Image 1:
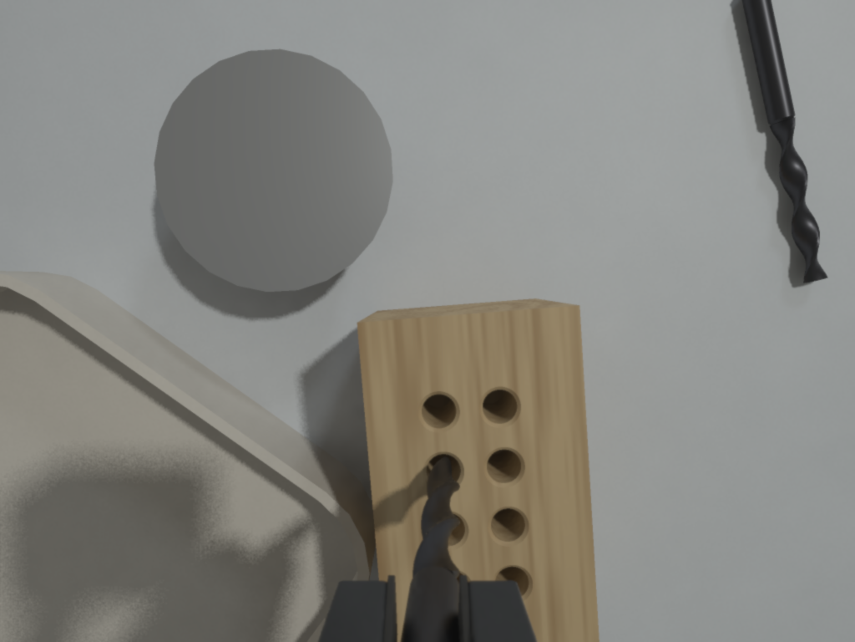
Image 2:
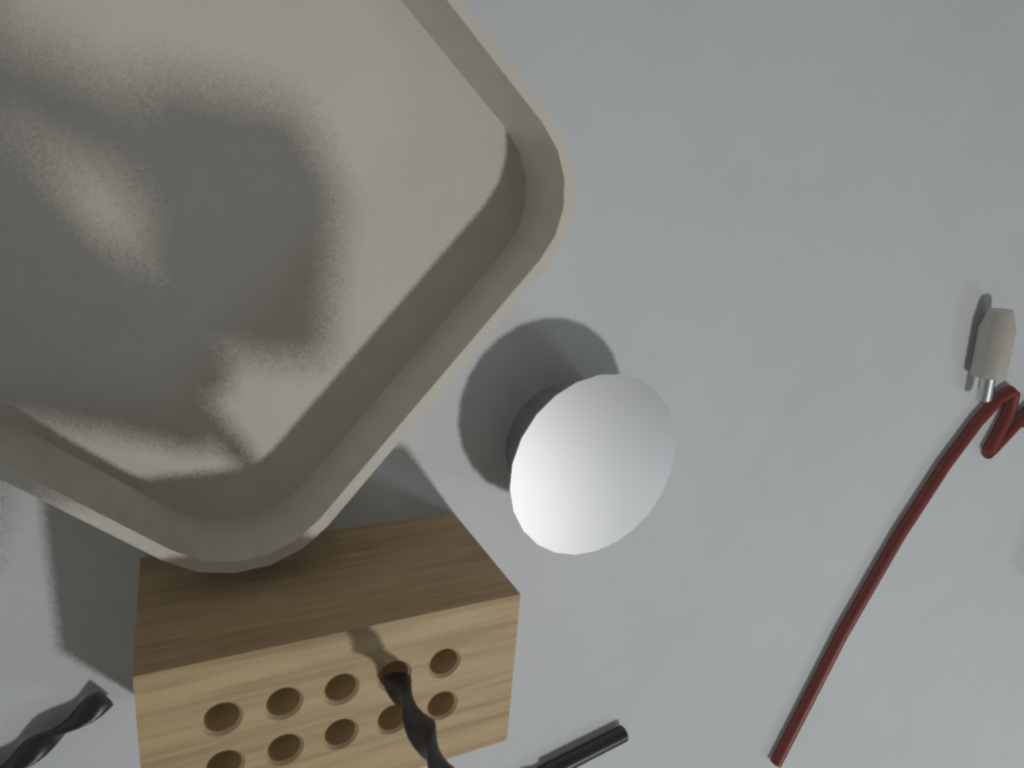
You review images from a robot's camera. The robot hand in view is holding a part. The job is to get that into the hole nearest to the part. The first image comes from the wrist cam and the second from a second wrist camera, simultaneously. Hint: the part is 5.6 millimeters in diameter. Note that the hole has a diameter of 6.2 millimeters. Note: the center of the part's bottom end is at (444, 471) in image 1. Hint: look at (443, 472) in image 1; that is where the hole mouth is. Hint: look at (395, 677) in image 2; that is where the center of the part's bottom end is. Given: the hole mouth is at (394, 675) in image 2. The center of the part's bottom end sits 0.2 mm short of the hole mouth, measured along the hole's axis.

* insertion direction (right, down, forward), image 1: [0.00, -0.07, 1.00]
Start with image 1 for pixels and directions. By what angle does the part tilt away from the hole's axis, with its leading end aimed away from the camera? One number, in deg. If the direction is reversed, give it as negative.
+1
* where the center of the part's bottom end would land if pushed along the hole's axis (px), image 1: (444, 471)
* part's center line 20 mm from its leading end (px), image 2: (428, 744)
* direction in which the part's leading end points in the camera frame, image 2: [-0.45, -0.22, 0.86]
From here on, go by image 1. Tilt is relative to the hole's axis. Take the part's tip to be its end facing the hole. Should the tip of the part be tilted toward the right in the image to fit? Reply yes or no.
no
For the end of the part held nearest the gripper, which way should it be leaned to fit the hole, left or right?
right
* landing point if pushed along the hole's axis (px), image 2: (394, 676)
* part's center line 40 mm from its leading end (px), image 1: (434, 595)
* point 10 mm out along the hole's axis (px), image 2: (409, 709)
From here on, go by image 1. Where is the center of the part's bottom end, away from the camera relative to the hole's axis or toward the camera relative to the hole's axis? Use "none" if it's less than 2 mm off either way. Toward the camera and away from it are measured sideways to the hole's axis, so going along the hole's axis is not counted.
none
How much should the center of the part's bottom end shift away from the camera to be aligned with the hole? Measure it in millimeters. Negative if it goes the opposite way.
+0.1
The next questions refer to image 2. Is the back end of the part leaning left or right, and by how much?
Right, 2°
